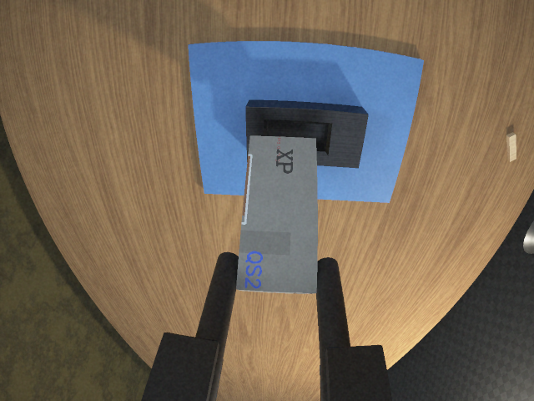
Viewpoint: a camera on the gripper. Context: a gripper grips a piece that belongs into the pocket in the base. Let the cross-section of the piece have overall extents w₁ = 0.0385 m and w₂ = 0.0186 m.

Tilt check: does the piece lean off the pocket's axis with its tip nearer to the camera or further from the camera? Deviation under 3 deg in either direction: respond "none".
nearer
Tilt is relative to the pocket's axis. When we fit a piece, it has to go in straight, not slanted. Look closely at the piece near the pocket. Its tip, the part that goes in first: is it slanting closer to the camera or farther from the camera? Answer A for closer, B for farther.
A
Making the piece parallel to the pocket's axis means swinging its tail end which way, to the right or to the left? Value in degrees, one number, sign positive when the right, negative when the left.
1
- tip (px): [282, 145]
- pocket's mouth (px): [297, 137]
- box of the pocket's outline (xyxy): [266, 122, 328, 153]
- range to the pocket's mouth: 17.8 cm
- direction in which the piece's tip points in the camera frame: [0.06, -0.93, 0.36]
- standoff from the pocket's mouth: 12.2 mm
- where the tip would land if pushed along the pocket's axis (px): [283, 137]
